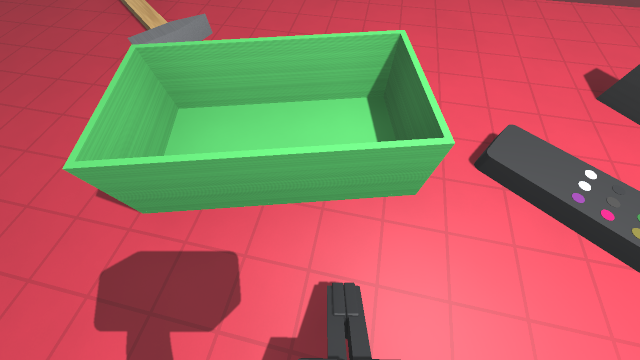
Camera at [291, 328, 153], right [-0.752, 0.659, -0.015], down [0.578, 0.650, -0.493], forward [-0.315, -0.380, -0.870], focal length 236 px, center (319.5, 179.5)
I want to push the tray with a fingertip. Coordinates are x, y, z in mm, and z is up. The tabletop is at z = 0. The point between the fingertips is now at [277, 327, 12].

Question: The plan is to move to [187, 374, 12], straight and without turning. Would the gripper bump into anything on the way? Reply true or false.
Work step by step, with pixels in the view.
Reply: Path of the gripper's tip: [342, 294] to [510, 247]
Height above the table: 12 mm to 12 mm
Nothing is in the way.
Answer: false

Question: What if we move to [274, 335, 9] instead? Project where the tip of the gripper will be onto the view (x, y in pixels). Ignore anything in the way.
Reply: [356, 302]
